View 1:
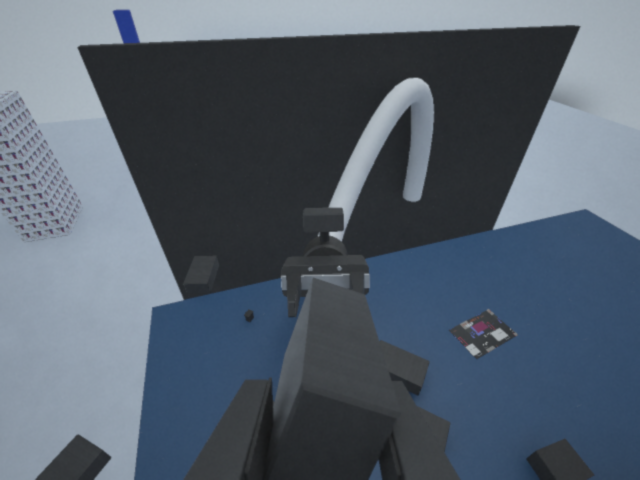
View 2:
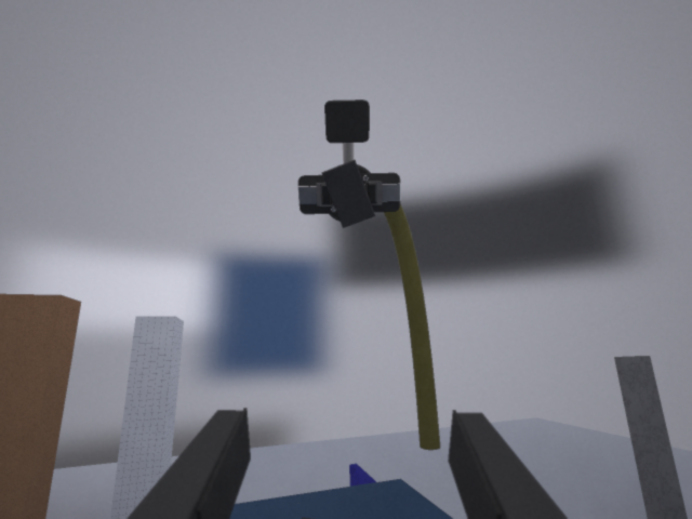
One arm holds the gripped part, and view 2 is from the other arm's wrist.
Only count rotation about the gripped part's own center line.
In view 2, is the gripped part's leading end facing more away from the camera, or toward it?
toward

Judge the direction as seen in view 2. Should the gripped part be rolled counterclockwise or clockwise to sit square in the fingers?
clockwise
